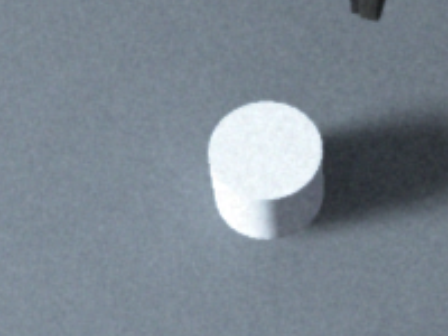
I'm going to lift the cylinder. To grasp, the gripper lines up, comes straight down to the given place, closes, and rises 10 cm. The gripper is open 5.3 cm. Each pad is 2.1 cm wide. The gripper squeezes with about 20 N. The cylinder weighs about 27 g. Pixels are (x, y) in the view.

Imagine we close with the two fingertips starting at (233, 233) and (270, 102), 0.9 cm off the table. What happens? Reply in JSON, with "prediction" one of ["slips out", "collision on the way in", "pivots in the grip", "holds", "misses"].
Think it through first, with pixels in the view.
Way in: clear.
The fingers overlap it by 1.9 cm from their tips.
Width at the pads: 3.7 cm
Once gripped, the pads press on it head-on.
Weight: about 27 g
Center of mass: (267, 171), 0.7 cm horizontally from the middle of where it's gripped
The pads can hold that.
Answer: {"prediction": "holds"}
